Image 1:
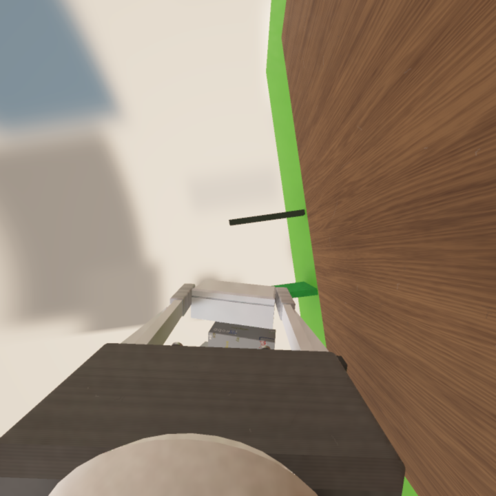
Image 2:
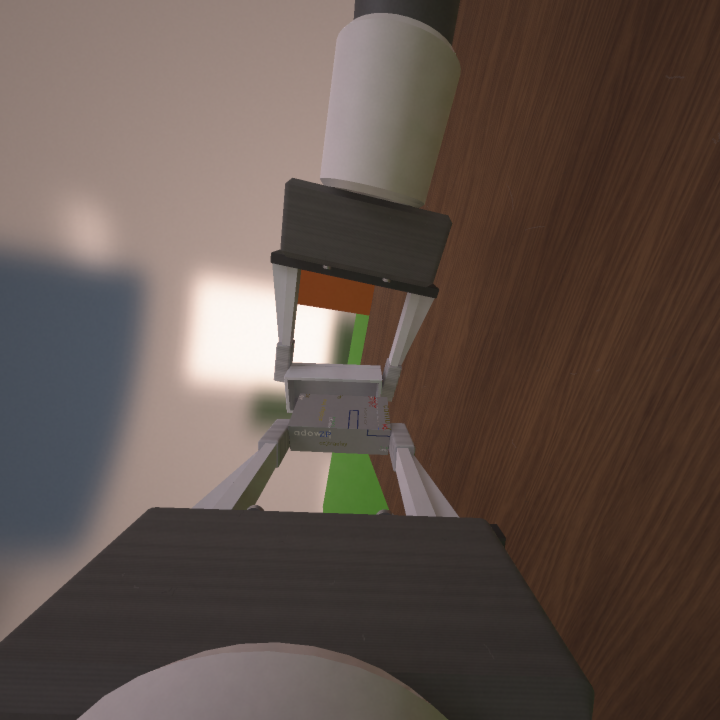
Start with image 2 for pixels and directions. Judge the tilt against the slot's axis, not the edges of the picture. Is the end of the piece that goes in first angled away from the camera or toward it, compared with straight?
toward
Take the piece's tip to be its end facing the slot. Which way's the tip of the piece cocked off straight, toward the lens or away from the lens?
Toward
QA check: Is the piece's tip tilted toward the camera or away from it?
The tip is tilted 3° toward the camera.
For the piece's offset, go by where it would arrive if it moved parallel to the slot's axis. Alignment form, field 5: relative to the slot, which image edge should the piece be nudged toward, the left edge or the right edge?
Left edge
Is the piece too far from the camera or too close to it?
Too close to the camera, by 1 mm.
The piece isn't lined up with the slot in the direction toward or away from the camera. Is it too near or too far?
Too near
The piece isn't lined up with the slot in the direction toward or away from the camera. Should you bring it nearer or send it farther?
Farther
